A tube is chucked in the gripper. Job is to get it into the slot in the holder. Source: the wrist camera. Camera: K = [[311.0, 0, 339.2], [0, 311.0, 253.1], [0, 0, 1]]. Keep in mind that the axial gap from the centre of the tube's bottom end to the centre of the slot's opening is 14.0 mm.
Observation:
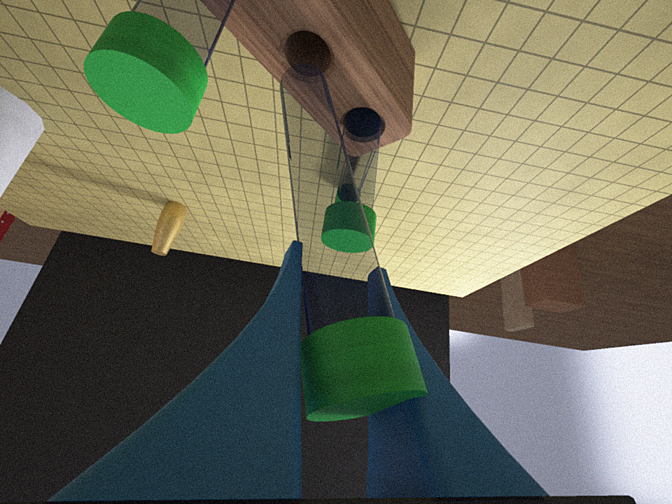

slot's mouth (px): (306, 58)
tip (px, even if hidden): (303, 87)
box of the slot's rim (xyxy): [283, 33, 330, 79]
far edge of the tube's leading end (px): (299, 107)
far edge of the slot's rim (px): (302, 77)
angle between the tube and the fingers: 9°
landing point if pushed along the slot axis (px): (309, 63)

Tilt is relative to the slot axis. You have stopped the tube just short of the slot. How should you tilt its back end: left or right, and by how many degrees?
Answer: Left, 12°

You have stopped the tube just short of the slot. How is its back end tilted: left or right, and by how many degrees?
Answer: Right, 12°

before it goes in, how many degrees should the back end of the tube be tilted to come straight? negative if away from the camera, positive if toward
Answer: -17°

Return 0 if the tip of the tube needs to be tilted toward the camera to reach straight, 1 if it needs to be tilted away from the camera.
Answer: 0

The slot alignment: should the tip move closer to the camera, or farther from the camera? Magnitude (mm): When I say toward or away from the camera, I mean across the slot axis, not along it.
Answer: closer, 2.0 mm
